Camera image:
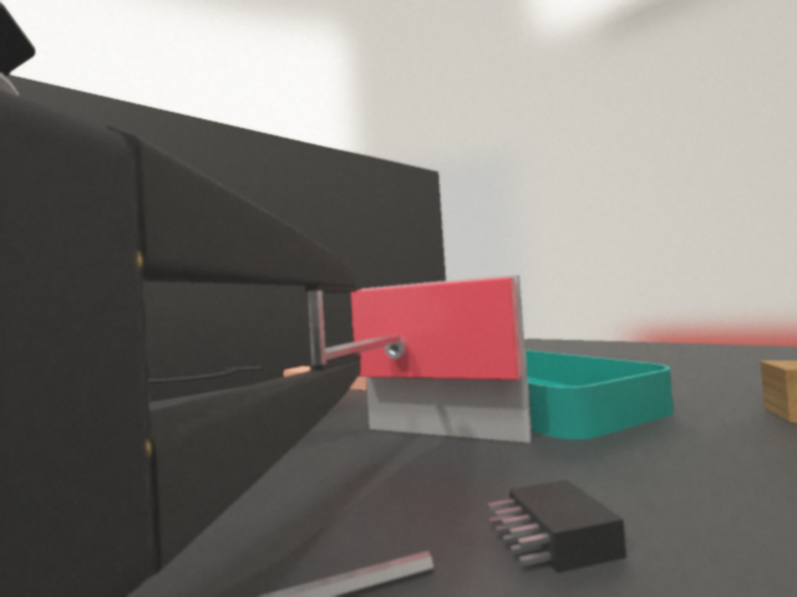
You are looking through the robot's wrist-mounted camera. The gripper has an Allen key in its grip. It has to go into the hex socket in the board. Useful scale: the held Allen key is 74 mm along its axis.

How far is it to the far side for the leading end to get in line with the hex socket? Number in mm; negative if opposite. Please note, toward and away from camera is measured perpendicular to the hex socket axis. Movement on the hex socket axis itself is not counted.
4.2

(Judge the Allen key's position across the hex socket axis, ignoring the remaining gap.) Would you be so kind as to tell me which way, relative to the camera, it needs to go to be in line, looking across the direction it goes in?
Away from the camera

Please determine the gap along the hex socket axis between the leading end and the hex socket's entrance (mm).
1.5

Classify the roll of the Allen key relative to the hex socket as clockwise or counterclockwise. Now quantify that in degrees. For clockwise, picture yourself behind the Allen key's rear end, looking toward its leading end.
Can't tell exactly from this view: somewhere between 29° clockwise and 6° counterclockwise. A closer look or another angle would help.

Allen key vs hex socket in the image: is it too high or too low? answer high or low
high

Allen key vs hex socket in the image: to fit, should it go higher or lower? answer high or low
low

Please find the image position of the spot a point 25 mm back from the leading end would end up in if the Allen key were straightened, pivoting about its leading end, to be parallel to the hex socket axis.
[375, 343]

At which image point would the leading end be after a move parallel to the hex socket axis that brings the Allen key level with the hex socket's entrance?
[398, 337]

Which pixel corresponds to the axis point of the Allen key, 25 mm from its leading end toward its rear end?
[375, 343]

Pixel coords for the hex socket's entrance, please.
[393, 348]

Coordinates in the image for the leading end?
[396, 338]

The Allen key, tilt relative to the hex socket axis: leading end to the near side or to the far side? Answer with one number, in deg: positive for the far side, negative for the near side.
0
